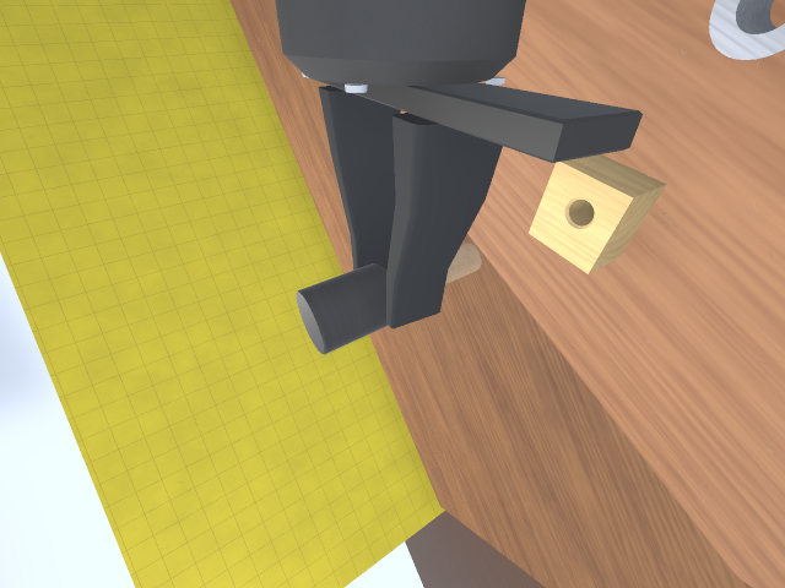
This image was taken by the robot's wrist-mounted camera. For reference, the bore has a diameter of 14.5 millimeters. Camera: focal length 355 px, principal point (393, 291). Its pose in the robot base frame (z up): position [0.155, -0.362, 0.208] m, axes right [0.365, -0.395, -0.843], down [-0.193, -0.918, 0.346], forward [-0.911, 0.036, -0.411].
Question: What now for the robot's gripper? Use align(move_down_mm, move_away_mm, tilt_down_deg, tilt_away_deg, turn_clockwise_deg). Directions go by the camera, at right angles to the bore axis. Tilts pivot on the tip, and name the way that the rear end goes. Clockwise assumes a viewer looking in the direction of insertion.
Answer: align(0.1, -0.1, 0, 0, 0)
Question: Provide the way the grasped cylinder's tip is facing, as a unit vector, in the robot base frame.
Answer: [0.00, 0.00, -1.00]
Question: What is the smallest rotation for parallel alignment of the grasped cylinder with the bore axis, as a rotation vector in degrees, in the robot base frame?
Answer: [0, 0, 0]
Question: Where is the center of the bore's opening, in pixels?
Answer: (579, 213)
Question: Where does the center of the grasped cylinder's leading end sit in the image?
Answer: (473, 256)
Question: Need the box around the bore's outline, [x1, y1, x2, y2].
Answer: [567, 200, 592, 226]
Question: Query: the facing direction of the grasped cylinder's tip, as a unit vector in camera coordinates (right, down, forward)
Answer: [0.84, -0.35, 0.41]
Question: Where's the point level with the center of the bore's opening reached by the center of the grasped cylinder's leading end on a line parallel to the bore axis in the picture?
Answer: (579, 213)
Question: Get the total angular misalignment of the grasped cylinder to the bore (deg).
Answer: 0
